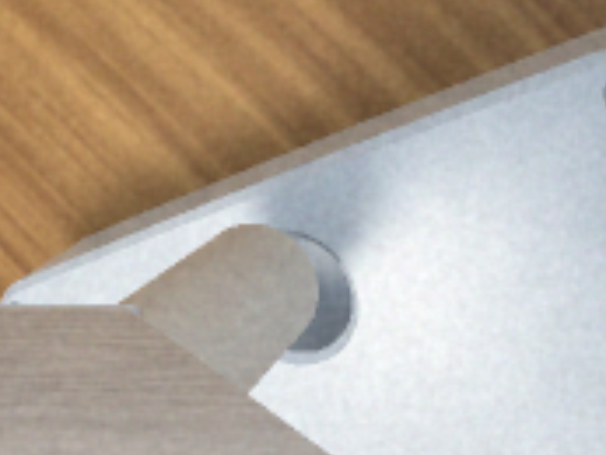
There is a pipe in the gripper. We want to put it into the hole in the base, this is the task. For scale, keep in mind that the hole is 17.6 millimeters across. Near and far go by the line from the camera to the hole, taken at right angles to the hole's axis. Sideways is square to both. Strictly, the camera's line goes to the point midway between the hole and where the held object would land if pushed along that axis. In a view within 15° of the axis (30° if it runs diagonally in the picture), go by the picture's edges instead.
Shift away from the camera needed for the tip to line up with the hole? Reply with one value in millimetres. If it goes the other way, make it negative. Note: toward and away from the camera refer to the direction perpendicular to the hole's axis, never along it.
+5.3
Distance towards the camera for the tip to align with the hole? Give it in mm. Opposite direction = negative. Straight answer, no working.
-5.3
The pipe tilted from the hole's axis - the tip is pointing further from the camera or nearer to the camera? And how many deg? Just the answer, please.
Further, 6°
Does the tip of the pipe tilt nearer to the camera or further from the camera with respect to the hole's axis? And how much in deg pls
Further, 6°
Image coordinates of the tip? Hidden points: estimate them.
[256, 286]
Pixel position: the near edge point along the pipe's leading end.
[297, 243]
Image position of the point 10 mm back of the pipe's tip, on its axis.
[228, 311]
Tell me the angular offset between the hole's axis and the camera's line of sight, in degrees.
32°
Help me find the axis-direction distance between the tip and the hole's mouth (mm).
12.2 mm
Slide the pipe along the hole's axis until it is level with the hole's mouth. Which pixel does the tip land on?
[291, 253]
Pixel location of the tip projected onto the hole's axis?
[255, 334]
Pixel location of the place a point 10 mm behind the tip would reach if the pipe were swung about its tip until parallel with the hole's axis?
[223, 317]
